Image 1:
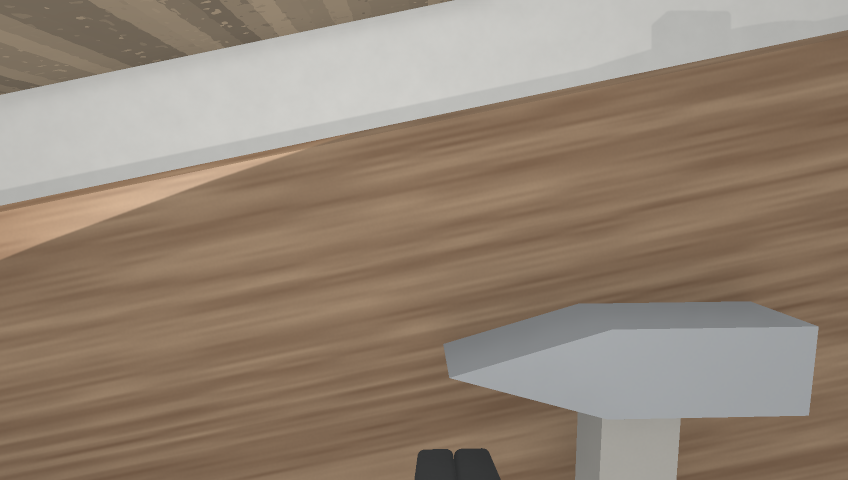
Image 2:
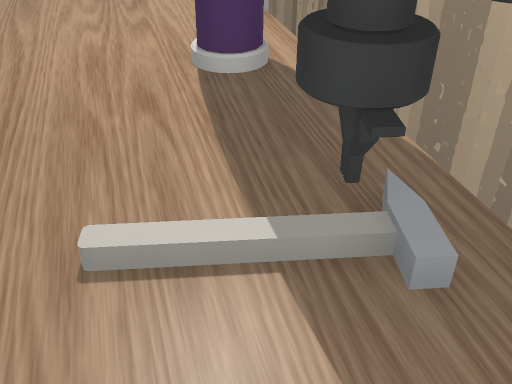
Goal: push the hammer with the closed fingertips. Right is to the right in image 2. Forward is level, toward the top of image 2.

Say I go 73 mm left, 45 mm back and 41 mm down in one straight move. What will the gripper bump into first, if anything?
The table
